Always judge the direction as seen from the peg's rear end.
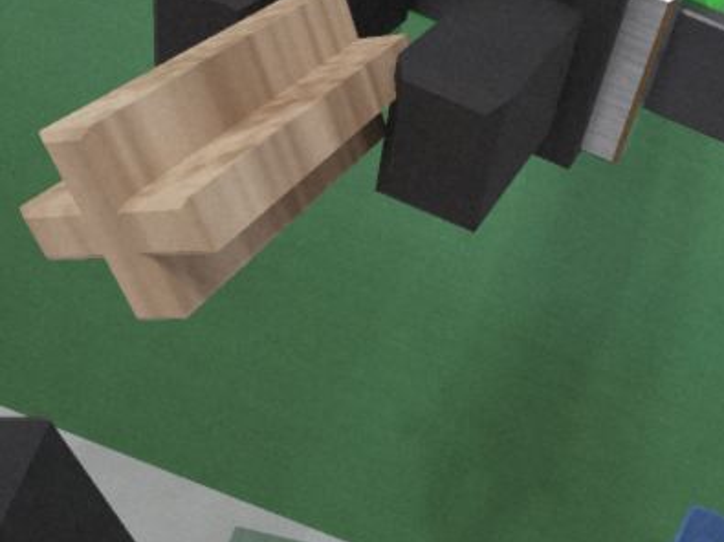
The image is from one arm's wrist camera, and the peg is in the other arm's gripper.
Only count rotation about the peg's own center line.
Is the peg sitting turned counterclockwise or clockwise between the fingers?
clockwise
